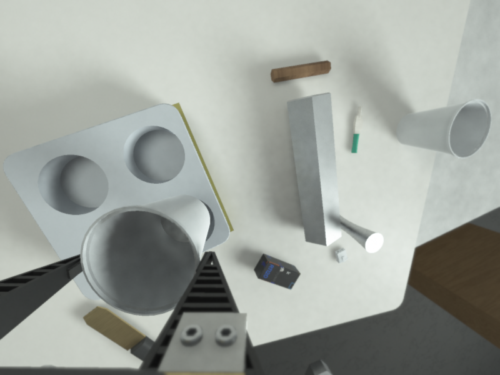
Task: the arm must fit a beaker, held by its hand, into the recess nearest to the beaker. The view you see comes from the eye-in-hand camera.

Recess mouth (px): (187, 223)
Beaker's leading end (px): (184, 219)
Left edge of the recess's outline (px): (159, 218)
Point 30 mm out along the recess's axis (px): (185, 235)
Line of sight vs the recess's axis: 16°
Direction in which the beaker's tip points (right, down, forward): [0.01, -0.19, 0.98]

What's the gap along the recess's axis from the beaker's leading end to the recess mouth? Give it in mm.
Can't tell exactly at this size: roughly 11 to 31 mm. A closer look would settle it.
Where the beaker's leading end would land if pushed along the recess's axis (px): (186, 213)
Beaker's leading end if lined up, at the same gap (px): (186, 230)

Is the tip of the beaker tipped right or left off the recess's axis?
Right

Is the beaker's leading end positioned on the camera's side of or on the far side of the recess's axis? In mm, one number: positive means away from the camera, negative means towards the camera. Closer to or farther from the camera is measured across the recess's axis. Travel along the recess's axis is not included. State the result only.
-8.2

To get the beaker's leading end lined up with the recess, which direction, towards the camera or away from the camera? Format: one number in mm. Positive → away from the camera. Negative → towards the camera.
8.2

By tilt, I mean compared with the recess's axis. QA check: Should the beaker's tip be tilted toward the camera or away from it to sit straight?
The tip should be tilted 6° away from the camera.
